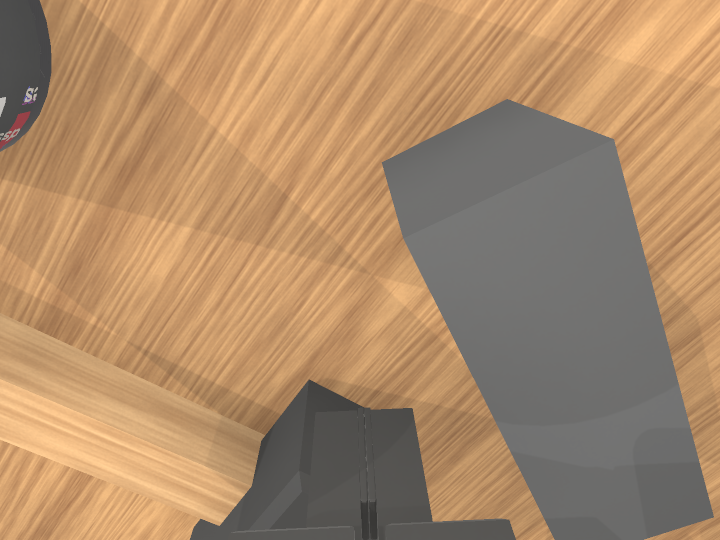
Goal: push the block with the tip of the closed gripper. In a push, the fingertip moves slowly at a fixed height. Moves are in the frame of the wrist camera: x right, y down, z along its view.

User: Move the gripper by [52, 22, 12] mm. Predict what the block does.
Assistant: It slides, and turns counterclockwise by about 15° (seen from above).

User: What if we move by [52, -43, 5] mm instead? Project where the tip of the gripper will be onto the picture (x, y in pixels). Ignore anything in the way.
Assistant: [583, 235]

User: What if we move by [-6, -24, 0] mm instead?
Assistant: [337, 319]

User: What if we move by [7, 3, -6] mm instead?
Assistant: [396, 446]
